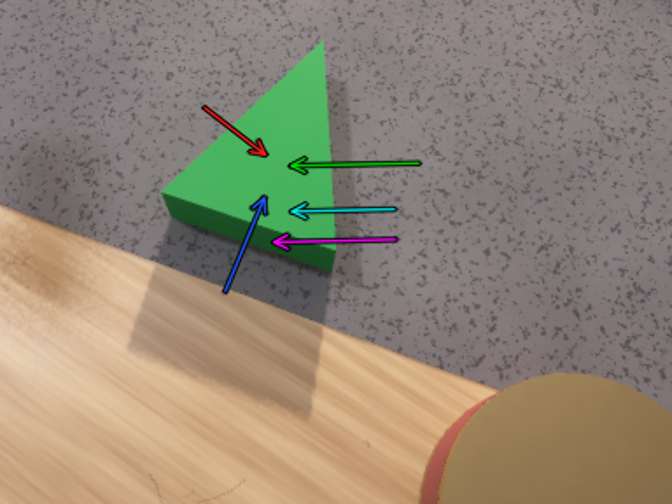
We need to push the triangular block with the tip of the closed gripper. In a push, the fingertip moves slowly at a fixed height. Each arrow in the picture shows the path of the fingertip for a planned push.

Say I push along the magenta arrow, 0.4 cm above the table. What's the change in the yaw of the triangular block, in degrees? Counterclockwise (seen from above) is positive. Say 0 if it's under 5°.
-49
